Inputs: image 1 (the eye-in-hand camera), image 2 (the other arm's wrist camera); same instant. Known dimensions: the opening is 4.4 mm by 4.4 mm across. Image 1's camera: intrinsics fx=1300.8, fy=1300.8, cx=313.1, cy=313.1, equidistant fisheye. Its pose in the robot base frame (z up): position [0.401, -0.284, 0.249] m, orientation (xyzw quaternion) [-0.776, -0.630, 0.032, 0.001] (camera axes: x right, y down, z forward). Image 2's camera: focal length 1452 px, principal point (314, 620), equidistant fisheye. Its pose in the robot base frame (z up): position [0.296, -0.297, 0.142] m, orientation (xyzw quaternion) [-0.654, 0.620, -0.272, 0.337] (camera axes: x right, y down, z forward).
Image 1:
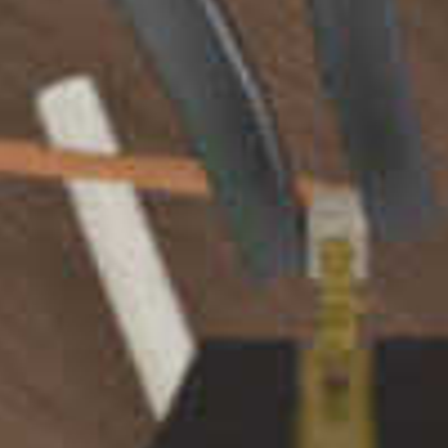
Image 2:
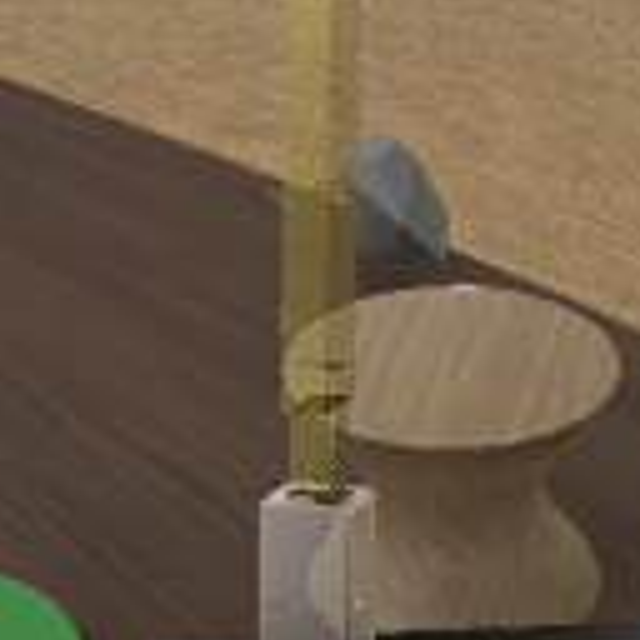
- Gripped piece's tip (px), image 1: (337, 255)
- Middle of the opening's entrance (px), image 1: (337, 254)
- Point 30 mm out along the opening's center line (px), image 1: (338, 326)
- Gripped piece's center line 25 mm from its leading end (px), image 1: (337, 314)
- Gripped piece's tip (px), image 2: (317, 492)
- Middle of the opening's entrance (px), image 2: (317, 494)
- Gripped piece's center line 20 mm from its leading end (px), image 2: (321, 225)
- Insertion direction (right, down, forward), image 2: [-0.01, 0.94, 0.33]
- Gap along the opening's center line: 0.2 mm
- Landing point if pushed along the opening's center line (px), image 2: (317, 494)
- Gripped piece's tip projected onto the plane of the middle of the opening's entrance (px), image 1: (337, 255)

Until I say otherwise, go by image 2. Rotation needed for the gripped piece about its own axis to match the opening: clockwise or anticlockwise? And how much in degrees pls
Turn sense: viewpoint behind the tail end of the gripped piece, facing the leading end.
Unclear from this view: probably between 21° clockwise and 15° anticlockwise. I'd look again from closer, or from another side.

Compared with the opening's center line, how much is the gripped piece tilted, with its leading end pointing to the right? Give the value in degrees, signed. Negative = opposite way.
0
